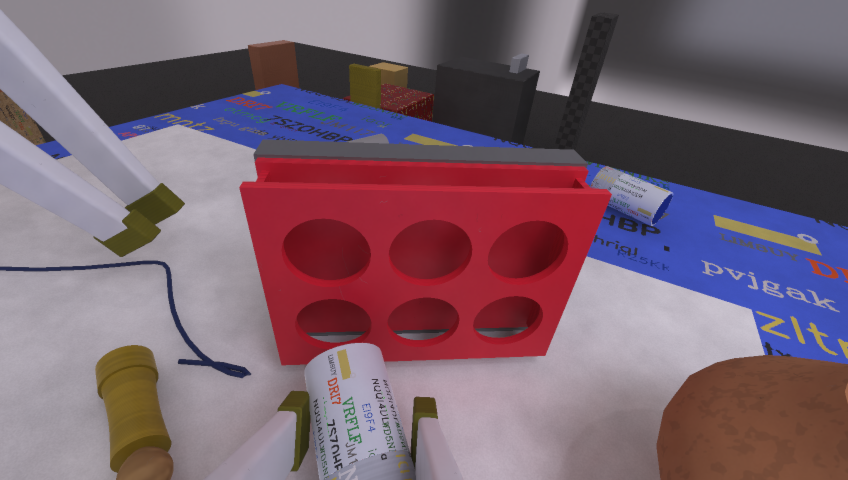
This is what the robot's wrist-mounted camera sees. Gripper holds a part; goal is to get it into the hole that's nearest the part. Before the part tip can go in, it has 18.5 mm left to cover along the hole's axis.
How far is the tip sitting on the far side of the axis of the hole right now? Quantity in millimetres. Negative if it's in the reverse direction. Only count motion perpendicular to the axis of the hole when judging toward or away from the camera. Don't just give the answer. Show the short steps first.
Tip at (343, 362), hole at (333, 325)
Gap along the axis ≈ 18.5 mm
Pushed straight in, it lands at (346, 329)
Its miss has a component of 2.7 px away from the camera
Scale that way ≈ 1.45 px/mm
Offset = 2.7 / 1.45 = 1.9 mm
Final answer: 1.9
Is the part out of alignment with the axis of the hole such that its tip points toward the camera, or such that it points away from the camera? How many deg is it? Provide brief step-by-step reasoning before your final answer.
If it were straight, the part would be seen about 54° from end-on
It's seen about 65° from end-on
Its back end leans 65 - 54 = 11° away from the camera, so its tip points toward the camera
Final answer: toward, 11°
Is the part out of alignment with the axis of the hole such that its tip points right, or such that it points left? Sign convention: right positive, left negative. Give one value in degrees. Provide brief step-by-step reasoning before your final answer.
Tip at (343, 362)
30 mm back along its center line: (359, 434)
If it were straight, that would be at (337, 431)
The difference has a component of 22.2 px right
At about 2.71 px/mm, that's 22.2 / 2.71 = 8.2 mm
Its back end leans asin(8.2 / 30) = 16° that way, so its tip points left
Final answer: -16
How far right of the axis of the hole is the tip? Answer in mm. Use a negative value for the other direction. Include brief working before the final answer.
Tip at (343, 362), hole at (333, 325)
Gap along the axis ≈ 18.5 mm
Pushed straight in, it lands at (346, 329)
Its miss has a component of 13.1 px right
Scale that way ≈ 2.19 px/mm
Offset = 13.1 / 2.19 = 6.0 mm
Final answer: 6.0
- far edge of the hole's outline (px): (331, 349)
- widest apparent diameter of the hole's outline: 76 px
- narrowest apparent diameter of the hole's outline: 50 px
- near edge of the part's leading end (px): (348, 343)
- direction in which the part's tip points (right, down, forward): [-0.33, -0.72, 0.61]
